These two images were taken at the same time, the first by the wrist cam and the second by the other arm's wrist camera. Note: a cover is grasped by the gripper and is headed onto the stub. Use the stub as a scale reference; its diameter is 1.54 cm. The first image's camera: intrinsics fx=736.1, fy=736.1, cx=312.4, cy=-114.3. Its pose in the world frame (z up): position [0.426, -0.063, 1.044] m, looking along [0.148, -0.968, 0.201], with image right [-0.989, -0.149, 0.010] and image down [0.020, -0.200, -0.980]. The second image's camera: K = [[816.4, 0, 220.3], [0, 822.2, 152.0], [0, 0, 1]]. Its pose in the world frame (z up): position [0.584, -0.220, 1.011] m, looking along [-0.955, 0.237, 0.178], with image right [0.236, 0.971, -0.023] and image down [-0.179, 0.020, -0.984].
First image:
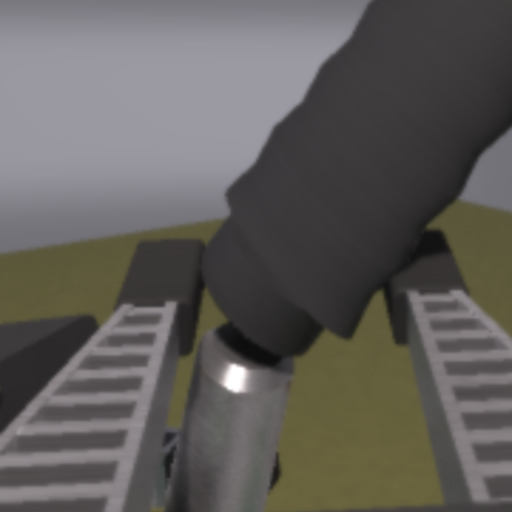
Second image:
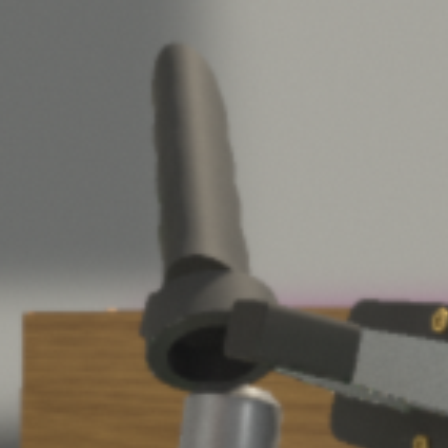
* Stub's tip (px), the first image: (248, 343)
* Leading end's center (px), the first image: (255, 297)
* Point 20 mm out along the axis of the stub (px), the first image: (275, 219)
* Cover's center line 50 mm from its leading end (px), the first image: (444, 49)
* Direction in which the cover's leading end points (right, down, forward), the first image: [-0.61, 0.80, 0.00]
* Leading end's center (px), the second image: (215, 355)
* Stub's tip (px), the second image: (235, 391)
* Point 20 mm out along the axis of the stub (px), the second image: (247, 270)
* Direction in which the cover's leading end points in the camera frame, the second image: [0.09, 0.66, -0.74]
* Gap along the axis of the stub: 5 mm
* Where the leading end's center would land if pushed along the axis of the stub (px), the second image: (212, 386)
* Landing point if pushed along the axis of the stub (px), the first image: (249, 326)
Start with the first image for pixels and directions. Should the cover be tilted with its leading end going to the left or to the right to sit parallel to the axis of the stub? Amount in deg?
Right, 25.3°
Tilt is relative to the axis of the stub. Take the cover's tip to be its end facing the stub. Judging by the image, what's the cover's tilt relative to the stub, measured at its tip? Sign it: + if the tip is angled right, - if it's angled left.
-25.3°
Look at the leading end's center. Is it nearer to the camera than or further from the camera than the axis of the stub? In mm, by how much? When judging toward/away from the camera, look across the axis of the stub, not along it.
Further, 4 mm
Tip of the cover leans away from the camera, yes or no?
No
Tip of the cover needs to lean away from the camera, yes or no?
Yes
